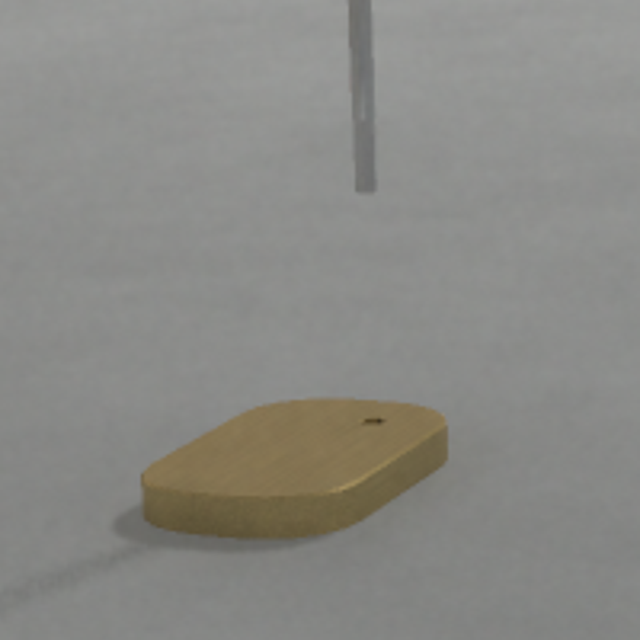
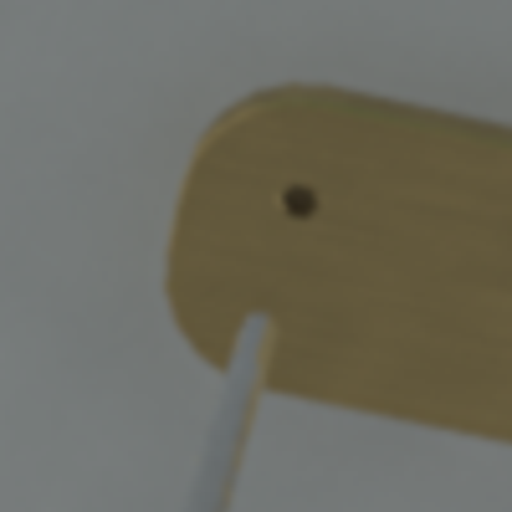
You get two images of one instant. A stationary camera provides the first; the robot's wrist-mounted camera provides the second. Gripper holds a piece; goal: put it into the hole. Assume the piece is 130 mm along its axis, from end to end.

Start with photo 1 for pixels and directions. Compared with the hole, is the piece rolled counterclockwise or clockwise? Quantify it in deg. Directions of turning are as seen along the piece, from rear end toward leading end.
Hard to tell from this view: somewhere between 4° clockwise and 32° counterclockwise. A closer look or another angle would help.
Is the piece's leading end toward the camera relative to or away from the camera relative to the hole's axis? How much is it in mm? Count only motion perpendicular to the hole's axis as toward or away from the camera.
Away, 1 mm
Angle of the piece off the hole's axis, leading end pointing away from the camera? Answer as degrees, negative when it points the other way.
-1
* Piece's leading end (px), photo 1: [366, 192]
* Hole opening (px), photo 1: [372, 421]
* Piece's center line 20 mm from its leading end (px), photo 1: [361, 44]
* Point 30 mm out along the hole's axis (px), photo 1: [363, 203]
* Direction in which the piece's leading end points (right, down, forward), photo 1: [0.05, 0.99, 0.14]
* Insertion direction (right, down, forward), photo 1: [0.05, 0.99, 0.16]
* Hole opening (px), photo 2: [299, 202]
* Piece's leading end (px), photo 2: [259, 328]
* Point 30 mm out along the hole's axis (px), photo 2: [269, 326]
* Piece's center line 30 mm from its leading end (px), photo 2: [212, 486]
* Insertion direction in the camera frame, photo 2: [0.01, -0.33, 0.94]
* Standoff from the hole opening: 31 mm
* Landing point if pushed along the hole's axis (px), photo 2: [291, 199]
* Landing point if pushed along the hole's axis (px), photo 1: [376, 419]
